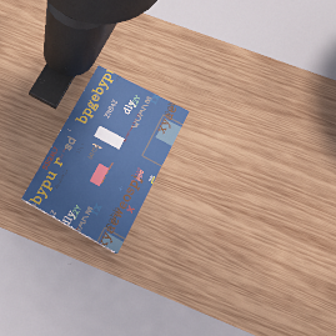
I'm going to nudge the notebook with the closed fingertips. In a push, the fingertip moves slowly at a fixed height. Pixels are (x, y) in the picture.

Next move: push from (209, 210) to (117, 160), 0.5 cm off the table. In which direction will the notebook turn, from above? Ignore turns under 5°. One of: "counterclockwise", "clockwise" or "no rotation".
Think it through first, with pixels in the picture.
In the picture, it goes mostly left.
The center of mass is at (106, 155).
The push's line passes through the center of mass.
Pushing left, through the center of mass, slides it with almost no turn.
Answer: no rotation
